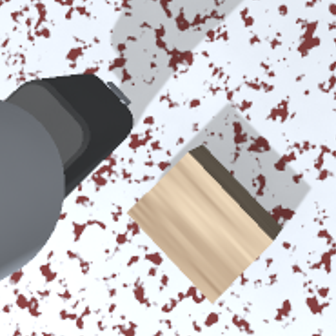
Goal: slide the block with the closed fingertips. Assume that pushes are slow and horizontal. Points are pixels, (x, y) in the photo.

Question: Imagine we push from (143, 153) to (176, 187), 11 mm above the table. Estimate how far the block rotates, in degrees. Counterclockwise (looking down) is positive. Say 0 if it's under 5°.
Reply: 0
